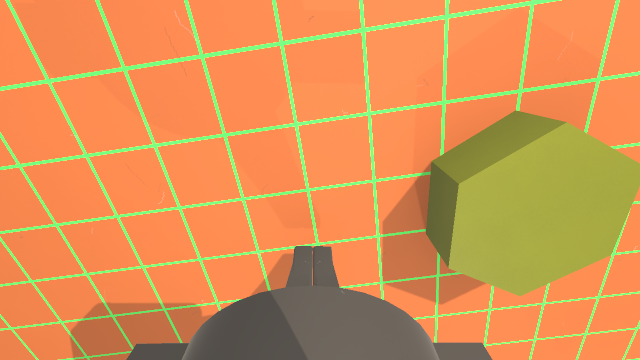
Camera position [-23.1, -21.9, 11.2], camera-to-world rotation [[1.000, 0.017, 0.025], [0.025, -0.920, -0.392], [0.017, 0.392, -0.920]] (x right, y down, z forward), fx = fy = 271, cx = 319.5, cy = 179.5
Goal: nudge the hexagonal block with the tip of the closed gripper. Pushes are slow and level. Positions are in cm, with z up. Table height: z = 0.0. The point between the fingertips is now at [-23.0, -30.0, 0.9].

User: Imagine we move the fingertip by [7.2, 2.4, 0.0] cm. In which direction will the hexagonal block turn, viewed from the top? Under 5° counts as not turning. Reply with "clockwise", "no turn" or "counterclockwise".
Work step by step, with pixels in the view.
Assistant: The push goes from [312, 252] to [476, 209].
In the view, it goes mostly right.
The center of mass is at [517, 206]. Projected to the push's height, it's at [512, 202].
The push's line passes through the center of mass.
Pushing right, through the center of mass, slides it with almost no turn.
Answer: no turn
